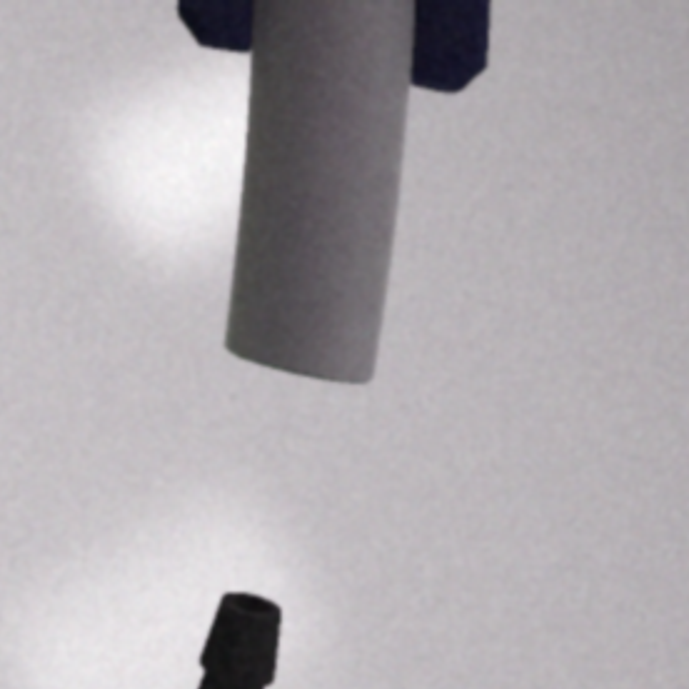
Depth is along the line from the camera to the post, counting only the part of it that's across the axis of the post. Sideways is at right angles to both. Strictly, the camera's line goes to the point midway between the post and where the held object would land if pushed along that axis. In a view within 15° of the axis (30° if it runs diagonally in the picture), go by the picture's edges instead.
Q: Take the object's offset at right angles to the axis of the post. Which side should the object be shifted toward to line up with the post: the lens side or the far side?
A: the far side
